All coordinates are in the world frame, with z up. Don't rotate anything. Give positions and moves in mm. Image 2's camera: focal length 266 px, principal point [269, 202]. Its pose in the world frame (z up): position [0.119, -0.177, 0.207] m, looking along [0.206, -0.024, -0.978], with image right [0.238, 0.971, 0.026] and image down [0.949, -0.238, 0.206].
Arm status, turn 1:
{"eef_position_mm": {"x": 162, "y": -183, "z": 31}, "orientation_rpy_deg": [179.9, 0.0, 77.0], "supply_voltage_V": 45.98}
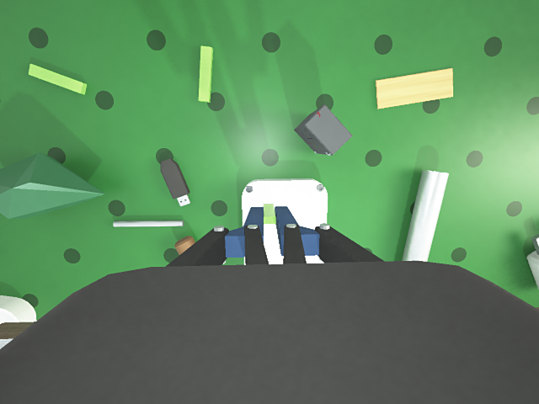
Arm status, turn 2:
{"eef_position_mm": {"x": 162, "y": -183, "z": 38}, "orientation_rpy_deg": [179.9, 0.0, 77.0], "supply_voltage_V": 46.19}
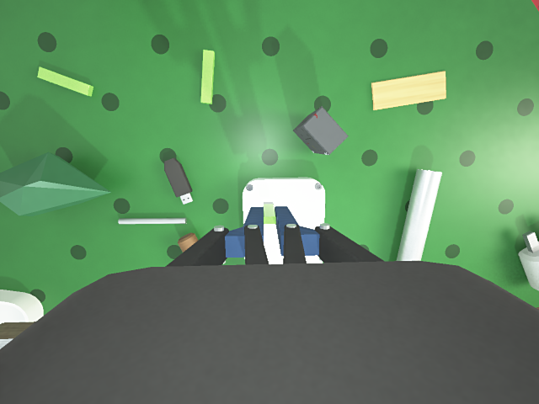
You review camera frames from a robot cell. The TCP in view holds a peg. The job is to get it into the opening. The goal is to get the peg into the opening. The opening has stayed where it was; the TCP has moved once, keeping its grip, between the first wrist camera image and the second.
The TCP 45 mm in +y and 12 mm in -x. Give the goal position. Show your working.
Now at {"x": 162, "y": -183, "z": 38}
Move by {"x": -12, "y": 45, "z": 0}
x: 162 - 12 = 150
y: -183 + 45 = -138
z: 38 + 0 = 38
So: {"x": 150, "y": -138, "z": 38}

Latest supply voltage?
46.19 V

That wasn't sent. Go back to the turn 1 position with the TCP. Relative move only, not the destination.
{"x": 0, "y": 0, "z": -7}
